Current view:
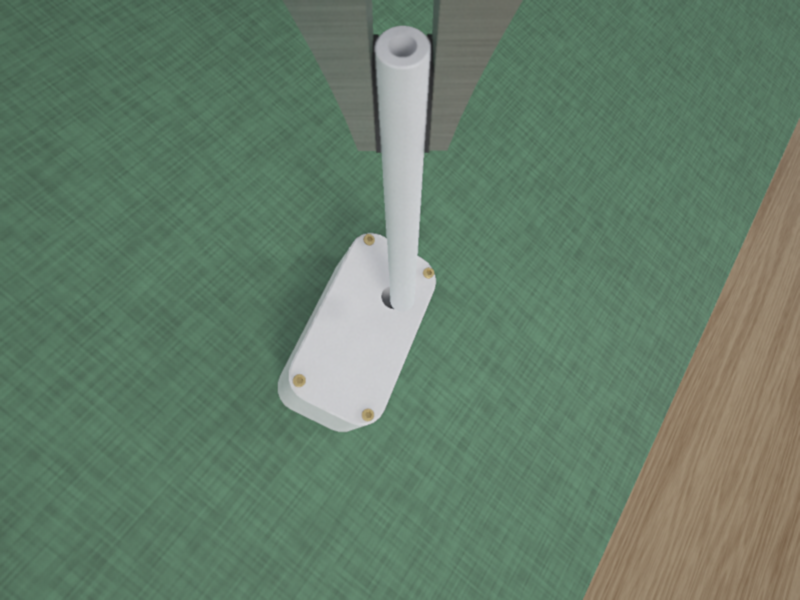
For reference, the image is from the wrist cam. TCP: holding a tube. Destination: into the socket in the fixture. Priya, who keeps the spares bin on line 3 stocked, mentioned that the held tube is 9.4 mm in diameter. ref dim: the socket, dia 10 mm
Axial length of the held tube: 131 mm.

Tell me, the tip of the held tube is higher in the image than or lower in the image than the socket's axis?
lower
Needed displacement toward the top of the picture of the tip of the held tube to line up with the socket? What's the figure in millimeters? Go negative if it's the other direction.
5
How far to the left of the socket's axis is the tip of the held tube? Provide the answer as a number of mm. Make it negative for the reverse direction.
0
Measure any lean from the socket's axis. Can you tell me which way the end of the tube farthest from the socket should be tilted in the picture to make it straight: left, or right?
Right
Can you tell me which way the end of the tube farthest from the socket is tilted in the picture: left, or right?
Left
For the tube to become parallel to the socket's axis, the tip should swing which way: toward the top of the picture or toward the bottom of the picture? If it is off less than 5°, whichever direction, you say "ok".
ok
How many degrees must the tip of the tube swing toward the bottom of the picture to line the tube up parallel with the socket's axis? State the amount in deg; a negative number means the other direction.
-1
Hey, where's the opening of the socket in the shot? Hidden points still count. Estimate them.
(392, 297)
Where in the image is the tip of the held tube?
(402, 300)
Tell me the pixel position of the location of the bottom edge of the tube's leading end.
(402, 311)
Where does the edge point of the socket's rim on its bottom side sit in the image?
(392, 309)
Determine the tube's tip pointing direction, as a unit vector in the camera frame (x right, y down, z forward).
[0.01, 0.33, 0.94]
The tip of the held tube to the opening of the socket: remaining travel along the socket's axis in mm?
11 mm
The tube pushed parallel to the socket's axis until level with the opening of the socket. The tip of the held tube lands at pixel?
(392, 308)
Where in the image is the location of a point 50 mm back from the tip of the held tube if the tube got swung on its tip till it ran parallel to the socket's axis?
(457, 252)
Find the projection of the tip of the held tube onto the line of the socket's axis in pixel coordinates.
(402, 289)
